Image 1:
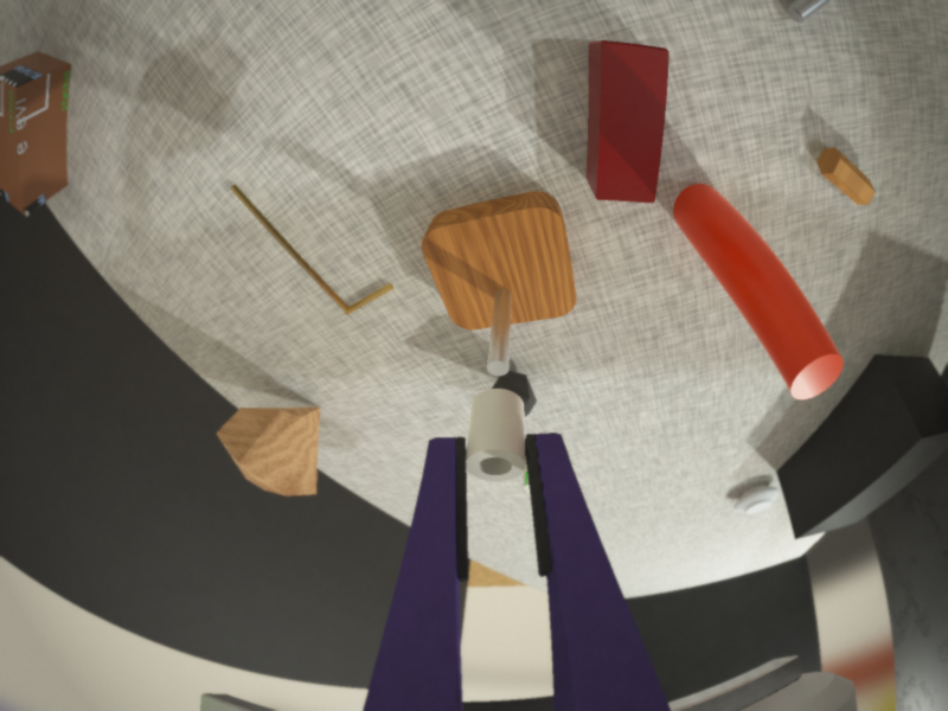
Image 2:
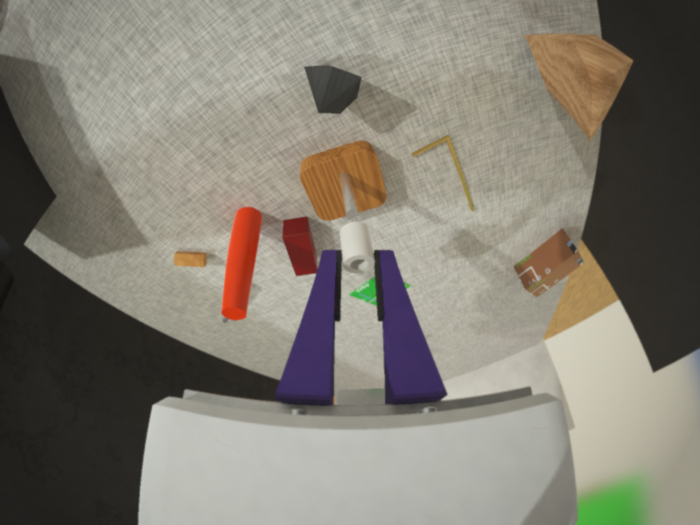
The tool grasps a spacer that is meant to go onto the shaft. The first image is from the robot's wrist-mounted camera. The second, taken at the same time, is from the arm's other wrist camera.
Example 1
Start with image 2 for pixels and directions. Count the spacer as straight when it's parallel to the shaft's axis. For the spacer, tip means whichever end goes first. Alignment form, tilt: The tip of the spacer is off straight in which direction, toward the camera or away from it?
The tip is off straight by 4° toward the camera.

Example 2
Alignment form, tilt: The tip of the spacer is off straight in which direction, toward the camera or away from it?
The tip is off straight by 4° toward the camera.

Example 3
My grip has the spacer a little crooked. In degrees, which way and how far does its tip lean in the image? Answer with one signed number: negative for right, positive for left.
-3°
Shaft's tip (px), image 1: (497, 368)
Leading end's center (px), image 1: (497, 406)
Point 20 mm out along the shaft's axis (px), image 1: (493, 427)
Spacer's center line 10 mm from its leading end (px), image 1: (496, 436)
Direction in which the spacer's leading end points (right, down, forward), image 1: [0.07, -0.65, 0.76]
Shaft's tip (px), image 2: (352, 214)
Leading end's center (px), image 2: (354, 231)
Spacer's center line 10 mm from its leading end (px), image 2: (356, 248)
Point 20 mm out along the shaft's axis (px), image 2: (358, 242)
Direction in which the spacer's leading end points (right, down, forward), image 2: [-0.09, -0.82, 0.57]
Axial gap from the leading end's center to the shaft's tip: 12.9 mm
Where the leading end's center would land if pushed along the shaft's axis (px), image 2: (351, 213)
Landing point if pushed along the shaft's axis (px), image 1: (500, 369)
